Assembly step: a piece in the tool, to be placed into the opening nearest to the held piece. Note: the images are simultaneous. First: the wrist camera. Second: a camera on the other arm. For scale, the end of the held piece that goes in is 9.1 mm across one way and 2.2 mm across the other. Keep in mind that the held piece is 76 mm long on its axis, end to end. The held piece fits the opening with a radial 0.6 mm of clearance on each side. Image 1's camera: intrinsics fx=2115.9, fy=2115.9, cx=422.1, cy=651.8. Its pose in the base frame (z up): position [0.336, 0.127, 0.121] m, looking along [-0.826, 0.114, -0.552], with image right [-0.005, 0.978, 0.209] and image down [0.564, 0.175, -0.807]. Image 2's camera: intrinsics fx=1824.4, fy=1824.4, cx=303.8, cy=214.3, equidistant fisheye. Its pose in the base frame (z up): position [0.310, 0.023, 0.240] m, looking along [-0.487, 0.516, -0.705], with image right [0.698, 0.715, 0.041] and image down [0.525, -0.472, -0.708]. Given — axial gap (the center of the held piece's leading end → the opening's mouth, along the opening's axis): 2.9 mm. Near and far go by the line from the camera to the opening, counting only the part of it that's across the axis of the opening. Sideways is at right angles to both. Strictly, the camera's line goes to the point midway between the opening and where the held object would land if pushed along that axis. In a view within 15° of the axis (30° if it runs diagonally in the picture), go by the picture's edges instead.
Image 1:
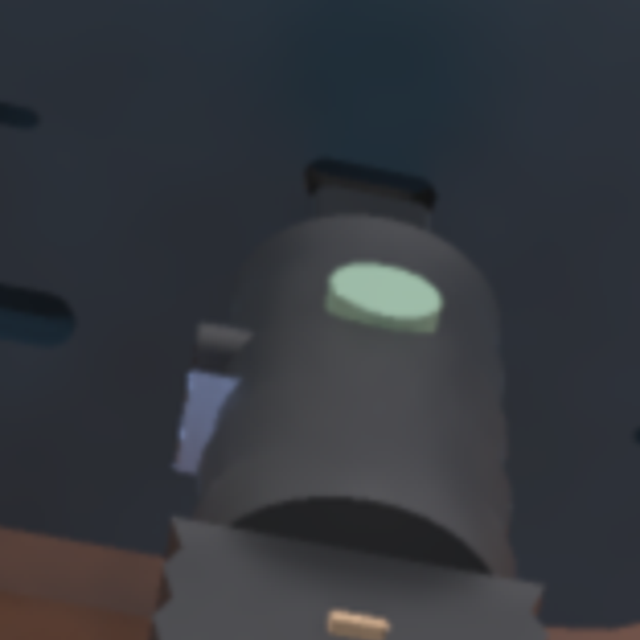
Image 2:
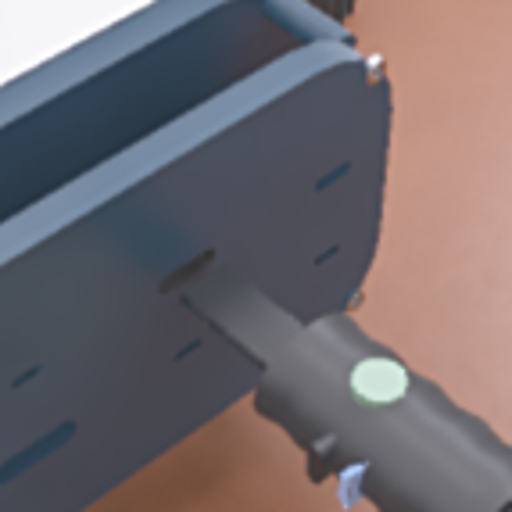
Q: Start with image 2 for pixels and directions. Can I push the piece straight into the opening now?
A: Yes. It's lined up and straight, so slide it straight in.
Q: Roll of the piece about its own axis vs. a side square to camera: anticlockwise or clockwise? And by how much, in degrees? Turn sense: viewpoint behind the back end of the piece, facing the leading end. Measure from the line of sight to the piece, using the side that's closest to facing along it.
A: clockwise, 32°
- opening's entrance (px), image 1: (369, 188)
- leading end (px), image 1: (372, 207)
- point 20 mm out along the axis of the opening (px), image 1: (362, 300)
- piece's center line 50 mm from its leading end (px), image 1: (350, 557)
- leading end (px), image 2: (203, 283)
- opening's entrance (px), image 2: (187, 271)
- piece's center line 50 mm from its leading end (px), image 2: (477, 503)
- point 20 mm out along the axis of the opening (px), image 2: (289, 354)
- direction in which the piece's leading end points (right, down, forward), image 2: [-0.70, -0.53, 0.49]
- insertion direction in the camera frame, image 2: [-0.70, -0.53, 0.49]
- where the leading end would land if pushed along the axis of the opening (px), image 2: (189, 271)
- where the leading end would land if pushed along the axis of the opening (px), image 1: (373, 193)
